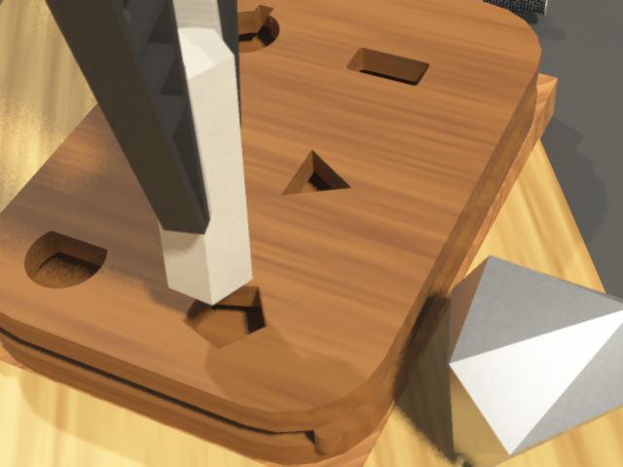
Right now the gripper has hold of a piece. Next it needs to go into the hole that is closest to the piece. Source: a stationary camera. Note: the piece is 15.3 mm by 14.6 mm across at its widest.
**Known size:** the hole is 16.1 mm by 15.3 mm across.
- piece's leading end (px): [209, 273]
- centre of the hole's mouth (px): [226, 311]
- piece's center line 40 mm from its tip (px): [188, 95]
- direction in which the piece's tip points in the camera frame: [0.02, 0.73, 0.68]
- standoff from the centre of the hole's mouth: 10.9 mm
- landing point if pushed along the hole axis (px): [218, 310]

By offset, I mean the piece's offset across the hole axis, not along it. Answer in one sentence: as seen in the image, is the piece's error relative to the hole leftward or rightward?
Its error is leftward.

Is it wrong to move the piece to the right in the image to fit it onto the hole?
No

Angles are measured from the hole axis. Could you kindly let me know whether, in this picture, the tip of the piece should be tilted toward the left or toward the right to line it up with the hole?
The tip should be tilted toward the right.

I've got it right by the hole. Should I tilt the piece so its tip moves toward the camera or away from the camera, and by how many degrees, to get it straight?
Tip away from the camera, 4°

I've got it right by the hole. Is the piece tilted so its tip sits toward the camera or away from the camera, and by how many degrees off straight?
Tip toward the camera, 4°

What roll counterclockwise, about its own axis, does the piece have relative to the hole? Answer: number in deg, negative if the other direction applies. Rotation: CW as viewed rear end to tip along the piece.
15

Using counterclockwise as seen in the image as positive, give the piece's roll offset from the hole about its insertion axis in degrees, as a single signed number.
15

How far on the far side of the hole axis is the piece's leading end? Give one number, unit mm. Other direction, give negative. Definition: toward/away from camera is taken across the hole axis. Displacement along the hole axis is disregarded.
0.8

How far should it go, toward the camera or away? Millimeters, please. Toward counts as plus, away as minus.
+0.8 mm
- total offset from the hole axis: 1.7 mm
